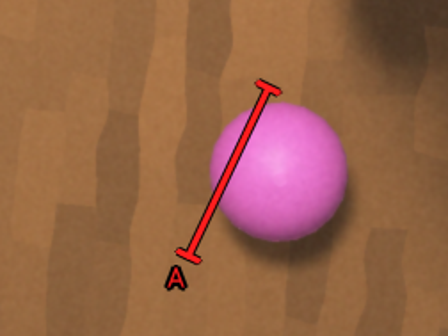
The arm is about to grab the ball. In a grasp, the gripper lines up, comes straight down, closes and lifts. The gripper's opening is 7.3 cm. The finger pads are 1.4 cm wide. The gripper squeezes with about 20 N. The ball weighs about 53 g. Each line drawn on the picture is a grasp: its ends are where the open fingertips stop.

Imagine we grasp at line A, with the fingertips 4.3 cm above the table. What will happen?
It slips out of the fingers as they lift.
